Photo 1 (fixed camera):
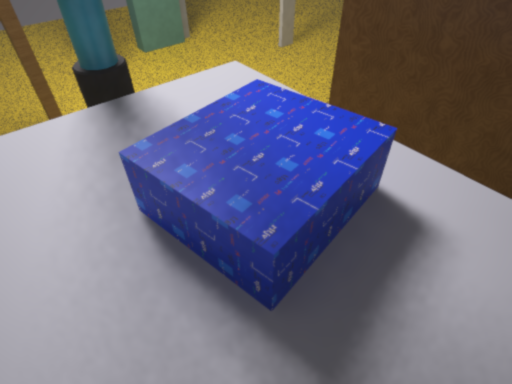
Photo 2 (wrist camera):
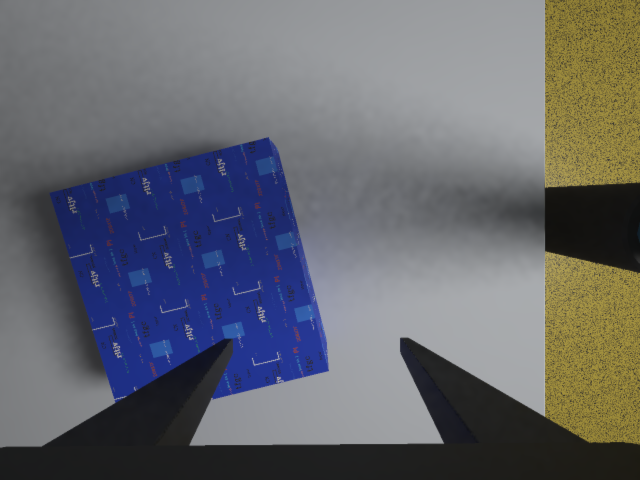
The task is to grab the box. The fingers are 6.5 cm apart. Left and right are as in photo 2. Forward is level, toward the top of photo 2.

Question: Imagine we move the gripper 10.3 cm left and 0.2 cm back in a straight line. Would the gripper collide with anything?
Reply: No
